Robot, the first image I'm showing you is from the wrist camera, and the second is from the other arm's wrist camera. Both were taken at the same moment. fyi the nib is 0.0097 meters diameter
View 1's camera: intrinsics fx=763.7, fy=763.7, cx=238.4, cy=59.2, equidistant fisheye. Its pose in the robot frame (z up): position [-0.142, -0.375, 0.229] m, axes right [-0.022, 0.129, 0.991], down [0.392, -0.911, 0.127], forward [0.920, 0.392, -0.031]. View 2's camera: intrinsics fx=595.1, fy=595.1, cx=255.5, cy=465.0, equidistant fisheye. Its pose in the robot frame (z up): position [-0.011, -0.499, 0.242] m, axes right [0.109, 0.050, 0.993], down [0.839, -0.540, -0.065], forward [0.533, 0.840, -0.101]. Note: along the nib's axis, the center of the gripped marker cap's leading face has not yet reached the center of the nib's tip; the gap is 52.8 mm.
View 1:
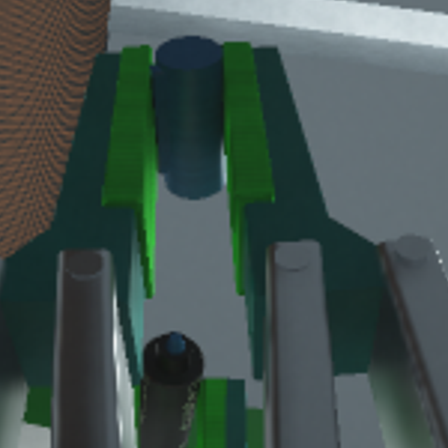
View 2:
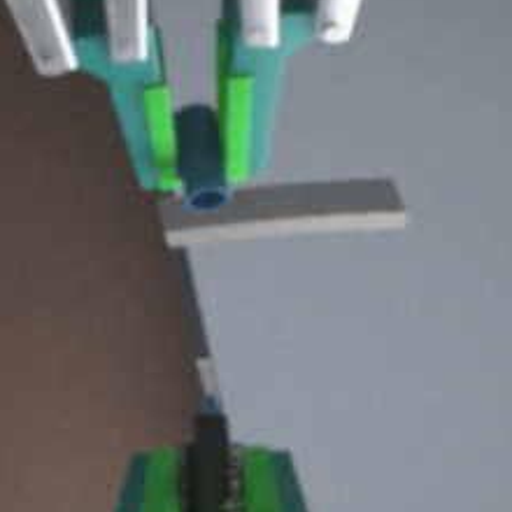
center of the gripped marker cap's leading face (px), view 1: (195, 181)
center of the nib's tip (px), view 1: (176, 336)
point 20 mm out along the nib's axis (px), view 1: (182, 293)
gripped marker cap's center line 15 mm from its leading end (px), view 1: (192, 119)
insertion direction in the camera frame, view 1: [-0.14, 0.77, 0.62]
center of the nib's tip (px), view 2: (210, 395)
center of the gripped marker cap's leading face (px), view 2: (208, 200)
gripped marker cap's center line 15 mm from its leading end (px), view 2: (201, 155)
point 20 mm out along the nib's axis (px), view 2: (209, 314)
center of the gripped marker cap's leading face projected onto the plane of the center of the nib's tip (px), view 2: (209, 396)
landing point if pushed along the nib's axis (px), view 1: (175, 318)

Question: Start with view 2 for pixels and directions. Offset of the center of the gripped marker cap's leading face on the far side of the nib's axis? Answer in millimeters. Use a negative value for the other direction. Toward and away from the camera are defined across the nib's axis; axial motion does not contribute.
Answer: 5

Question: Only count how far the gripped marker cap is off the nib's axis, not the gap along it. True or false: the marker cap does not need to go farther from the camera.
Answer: True

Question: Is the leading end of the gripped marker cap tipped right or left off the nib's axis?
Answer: right

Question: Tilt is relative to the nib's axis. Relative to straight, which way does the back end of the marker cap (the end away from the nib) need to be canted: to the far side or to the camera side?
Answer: Camera side

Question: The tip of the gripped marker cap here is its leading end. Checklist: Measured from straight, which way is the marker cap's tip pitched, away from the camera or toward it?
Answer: The tip is pitched 9° toward the camera.
